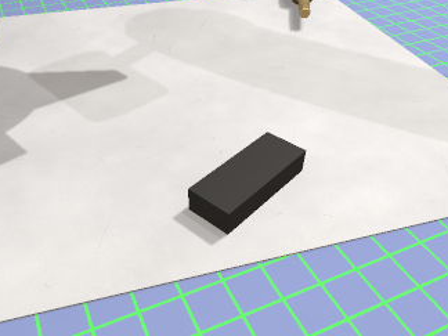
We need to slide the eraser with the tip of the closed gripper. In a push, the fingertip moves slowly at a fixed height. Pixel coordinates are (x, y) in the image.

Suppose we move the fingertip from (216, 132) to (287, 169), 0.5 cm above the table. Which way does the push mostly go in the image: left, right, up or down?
right

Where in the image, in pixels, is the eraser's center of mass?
(249, 179)

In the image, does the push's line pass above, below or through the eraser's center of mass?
Above it

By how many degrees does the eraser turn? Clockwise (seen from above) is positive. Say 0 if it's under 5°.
40
